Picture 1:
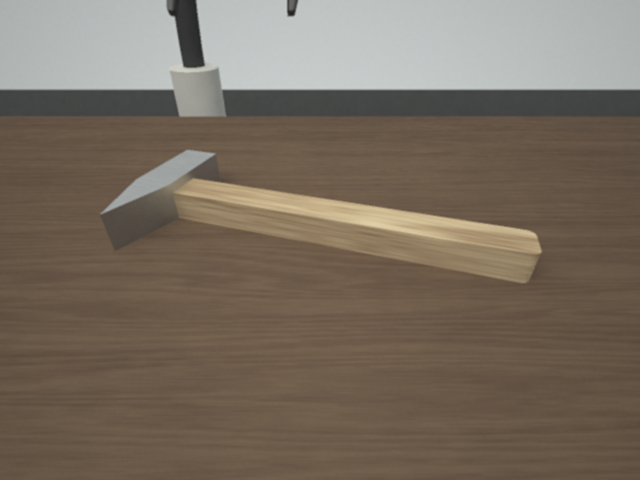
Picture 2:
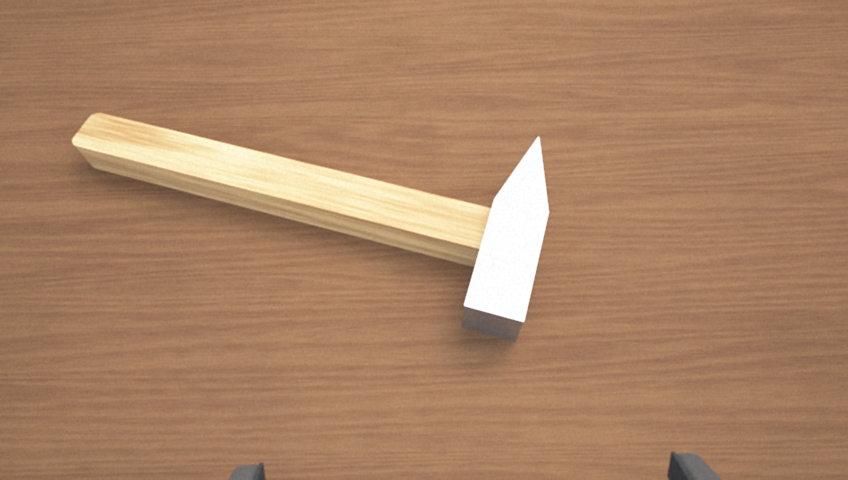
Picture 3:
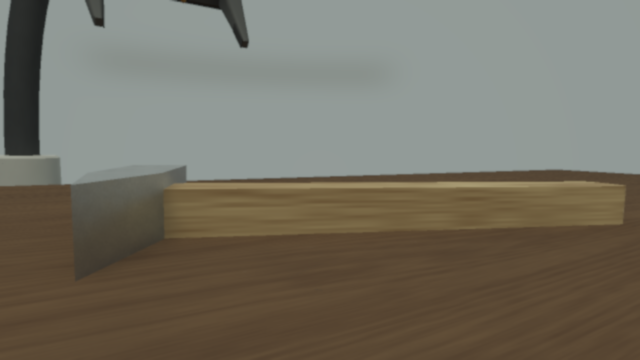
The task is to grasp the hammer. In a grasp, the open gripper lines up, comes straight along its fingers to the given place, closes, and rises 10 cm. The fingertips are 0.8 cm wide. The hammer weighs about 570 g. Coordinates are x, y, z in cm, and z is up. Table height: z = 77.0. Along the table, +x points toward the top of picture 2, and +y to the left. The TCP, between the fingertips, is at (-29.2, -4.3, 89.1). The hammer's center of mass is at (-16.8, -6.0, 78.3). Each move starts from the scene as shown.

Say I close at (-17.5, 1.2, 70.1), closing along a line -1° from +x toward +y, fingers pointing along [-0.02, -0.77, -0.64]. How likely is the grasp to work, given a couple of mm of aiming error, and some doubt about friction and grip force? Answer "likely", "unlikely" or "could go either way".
unlikely

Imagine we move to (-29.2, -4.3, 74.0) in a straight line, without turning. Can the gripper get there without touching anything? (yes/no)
no

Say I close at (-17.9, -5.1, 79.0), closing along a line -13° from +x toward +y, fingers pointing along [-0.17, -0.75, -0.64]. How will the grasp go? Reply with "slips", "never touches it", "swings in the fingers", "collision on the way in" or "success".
success

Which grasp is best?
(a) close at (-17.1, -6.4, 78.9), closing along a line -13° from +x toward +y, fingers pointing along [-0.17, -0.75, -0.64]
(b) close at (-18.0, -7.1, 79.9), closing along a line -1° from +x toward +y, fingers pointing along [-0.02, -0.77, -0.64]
(a)

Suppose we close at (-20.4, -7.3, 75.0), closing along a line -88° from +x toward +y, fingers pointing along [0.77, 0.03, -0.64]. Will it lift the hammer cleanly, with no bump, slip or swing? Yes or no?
No

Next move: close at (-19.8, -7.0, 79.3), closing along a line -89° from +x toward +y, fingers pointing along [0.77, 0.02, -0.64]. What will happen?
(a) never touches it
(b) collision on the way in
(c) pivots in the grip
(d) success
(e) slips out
c

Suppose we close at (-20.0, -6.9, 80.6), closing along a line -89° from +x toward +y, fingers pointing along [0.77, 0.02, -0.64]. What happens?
The fingers miss it, and close on air.
